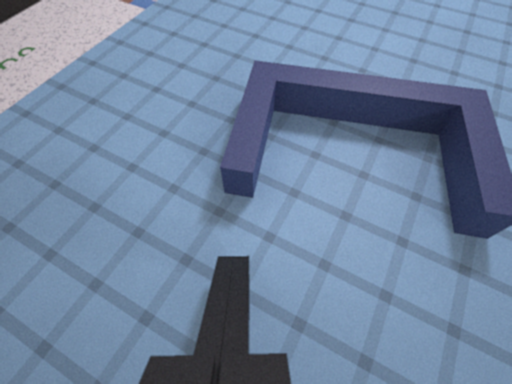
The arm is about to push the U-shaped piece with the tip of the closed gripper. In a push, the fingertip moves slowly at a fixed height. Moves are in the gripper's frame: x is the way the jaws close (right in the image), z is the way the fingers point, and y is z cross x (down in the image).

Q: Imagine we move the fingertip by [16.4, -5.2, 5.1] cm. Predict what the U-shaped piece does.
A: It slides, and turns counterclockwise by about 15° (seen from above).
